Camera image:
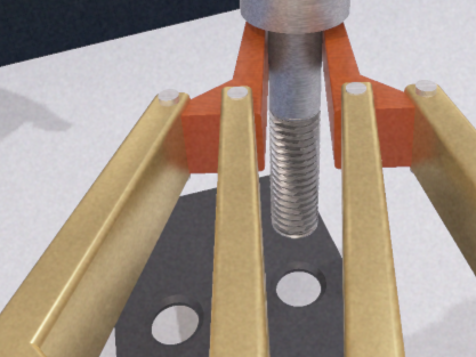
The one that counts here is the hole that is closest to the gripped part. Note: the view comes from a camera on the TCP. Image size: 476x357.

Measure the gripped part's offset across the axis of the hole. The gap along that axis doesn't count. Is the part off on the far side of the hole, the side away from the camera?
No

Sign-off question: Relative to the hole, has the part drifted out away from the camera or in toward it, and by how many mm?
In toward the camera, 2 mm

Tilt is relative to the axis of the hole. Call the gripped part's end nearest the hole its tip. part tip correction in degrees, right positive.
2
